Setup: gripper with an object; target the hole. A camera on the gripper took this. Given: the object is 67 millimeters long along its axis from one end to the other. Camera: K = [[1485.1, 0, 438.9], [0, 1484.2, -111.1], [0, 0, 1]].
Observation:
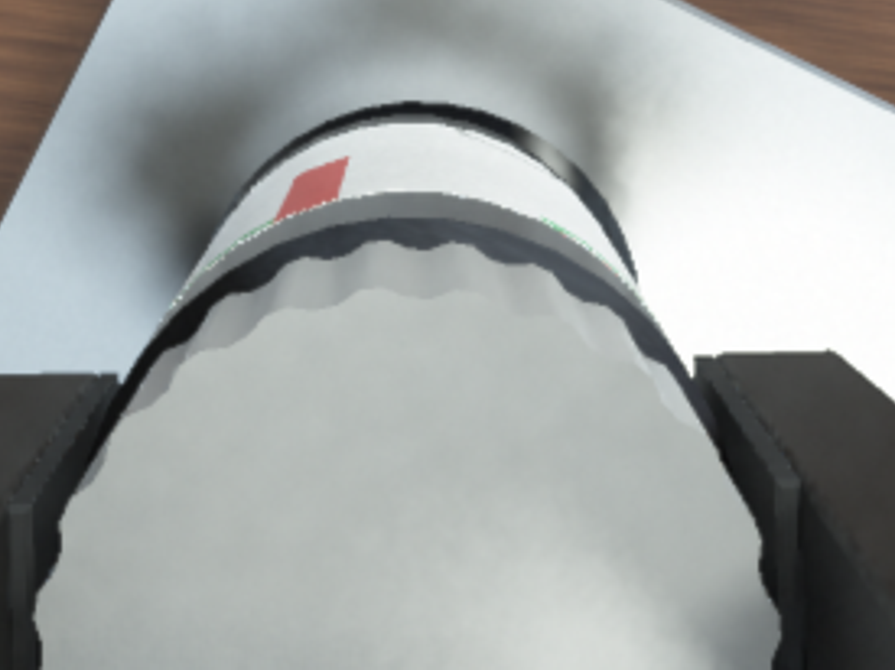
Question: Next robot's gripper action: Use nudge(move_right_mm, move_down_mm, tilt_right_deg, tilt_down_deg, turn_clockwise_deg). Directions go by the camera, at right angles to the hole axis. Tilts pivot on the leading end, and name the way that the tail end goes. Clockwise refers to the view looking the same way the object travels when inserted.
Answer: nudge(0.7, 0.7, 0, 0, 0)
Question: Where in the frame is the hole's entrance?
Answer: (418, 327)
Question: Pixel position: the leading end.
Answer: (411, 323)
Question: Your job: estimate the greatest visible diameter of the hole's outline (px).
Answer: 455
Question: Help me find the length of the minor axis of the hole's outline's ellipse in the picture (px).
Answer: 448
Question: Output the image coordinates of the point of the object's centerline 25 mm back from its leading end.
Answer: (410, 405)
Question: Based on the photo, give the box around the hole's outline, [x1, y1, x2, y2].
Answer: [192, 101, 643, 555]
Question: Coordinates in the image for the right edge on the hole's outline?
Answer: (643, 326)
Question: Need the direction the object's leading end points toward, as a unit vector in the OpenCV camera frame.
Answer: [-0.02, 0.03, 1.00]
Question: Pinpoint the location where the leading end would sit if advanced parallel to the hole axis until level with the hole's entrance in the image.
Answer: (411, 320)
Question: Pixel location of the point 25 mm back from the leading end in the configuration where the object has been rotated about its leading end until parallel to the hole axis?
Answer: (410, 406)
